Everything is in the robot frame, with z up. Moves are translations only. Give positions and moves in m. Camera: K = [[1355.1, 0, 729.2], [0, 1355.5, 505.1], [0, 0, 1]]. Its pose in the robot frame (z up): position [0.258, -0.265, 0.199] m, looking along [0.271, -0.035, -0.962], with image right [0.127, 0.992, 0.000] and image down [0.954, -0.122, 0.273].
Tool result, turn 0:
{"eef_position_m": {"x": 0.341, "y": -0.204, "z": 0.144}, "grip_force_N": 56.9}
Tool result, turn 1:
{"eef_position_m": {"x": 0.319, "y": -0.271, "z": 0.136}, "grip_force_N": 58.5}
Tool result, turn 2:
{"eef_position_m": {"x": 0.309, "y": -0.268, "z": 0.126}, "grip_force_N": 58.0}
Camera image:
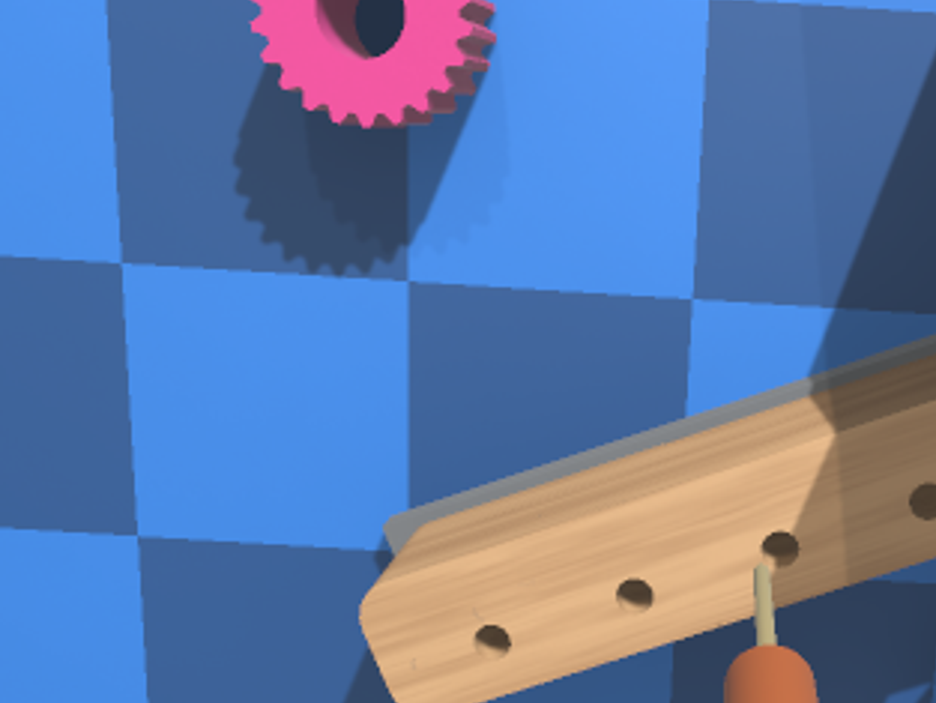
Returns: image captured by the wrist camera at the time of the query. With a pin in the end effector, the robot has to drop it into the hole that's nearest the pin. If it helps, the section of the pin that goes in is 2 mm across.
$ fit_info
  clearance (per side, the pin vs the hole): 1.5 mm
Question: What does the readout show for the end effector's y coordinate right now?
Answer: -0.268 m
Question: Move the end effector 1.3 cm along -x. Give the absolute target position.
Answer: {"x": 0.296, "y": -0.268, "z": 0.126}
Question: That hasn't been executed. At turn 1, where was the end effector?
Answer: {"x": 0.319, "y": -0.271, "z": 0.136}
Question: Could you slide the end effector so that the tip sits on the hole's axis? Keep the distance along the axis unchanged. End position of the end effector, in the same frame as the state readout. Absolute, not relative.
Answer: {"x": 0.311, "y": -0.265, "z": 0.126}
